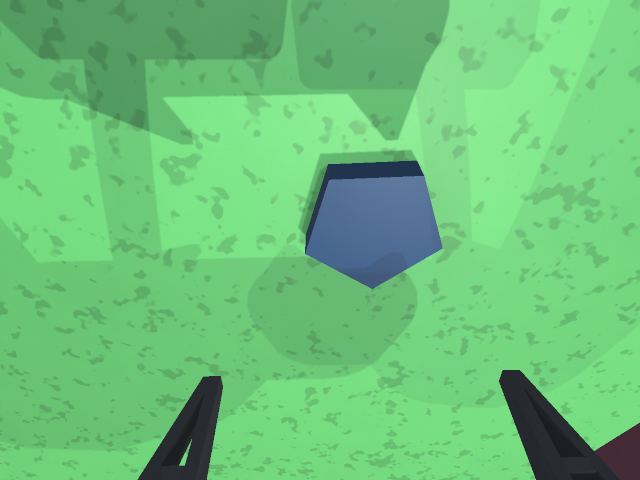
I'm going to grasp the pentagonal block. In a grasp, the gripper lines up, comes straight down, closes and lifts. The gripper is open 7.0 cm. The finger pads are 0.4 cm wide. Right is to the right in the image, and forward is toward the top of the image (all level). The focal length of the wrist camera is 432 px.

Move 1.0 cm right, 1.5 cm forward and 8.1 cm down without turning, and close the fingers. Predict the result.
It's held firmly, and lifts cleanly.
